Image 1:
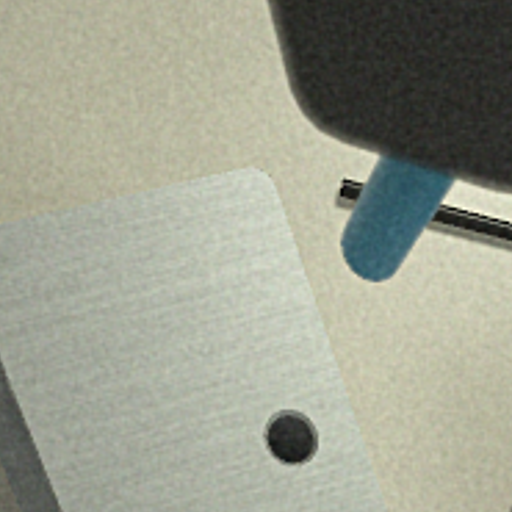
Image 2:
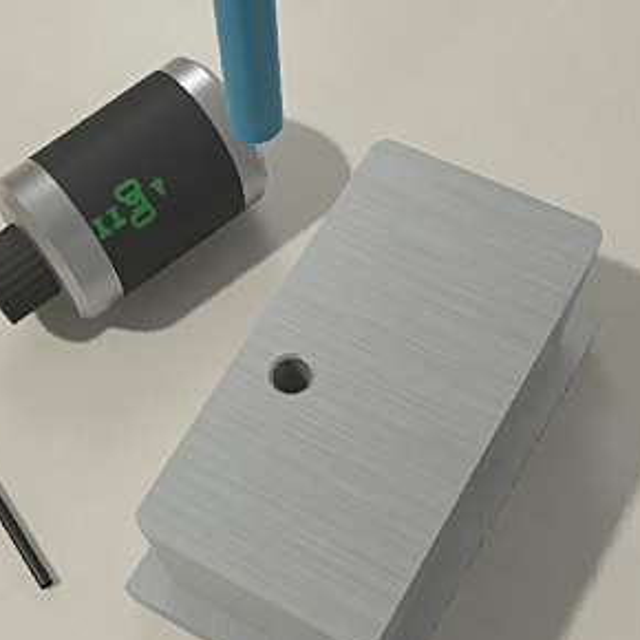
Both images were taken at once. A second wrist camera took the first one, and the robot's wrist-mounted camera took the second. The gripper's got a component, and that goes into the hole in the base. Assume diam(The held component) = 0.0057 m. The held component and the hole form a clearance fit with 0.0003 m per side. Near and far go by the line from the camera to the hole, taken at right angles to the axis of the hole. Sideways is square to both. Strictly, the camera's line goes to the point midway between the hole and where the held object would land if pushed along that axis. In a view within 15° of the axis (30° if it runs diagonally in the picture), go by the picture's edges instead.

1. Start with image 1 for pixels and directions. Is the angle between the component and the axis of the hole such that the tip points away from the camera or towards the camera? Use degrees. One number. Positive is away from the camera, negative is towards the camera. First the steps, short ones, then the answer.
Tip at x=372, y=247
10 mm back along its center line: x=399, y=199
If it were straight, that would be at x=395, y=193
The difference has a component of 2.7 px towards the camera
At about 12.1 px/mm, that's 2.7 / 12.1 = 0.2 mm
Its top leans asin(0.2 / 10) = 1° that way, so its tip points away from the camera
Answer: 1
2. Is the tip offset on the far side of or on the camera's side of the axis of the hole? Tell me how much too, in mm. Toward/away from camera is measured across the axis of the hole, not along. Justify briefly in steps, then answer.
Image 1: tip at x=372, y=247, hole at x=291, y=438
Image 2: tip at x=256, y=122, hole at x=291, y=374
Let g be the gap along the axis, d the offset away from image 1's camera, and s the offset to the right in image 1
s ≈ 0.1 mm
In image 1 it looks 17.9 mm out along the axis: 0.29 g + 0.96 d = 17.9
In image 2 it looks 26.3 mm out along the axis: 0.46 g - 0.17 d + 0.87 s = 26.3
Solving: g = 57.5 mm, d = 1.3 mm
Answer: Far side, 1.3 mm
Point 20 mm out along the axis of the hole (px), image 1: x=310, y=391
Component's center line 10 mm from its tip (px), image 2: x=248, y=44
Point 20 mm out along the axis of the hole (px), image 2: x=284, y=308
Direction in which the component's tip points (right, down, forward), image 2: [0.10, 0.37, 0.93]
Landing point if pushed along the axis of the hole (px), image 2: x=286, y=375
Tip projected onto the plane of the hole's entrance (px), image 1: x=294, y=432
